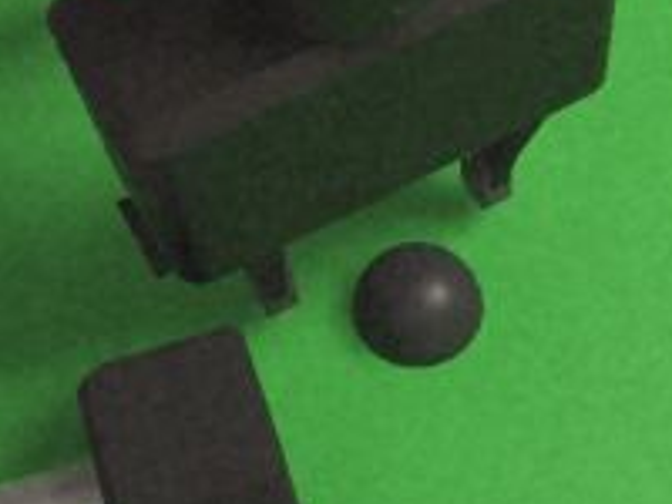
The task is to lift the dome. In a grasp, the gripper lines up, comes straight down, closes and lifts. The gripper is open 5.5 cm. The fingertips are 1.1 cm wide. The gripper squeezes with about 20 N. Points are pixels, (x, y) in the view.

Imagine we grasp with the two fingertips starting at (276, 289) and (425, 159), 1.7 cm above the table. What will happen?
The fingers miss it, and close on air.
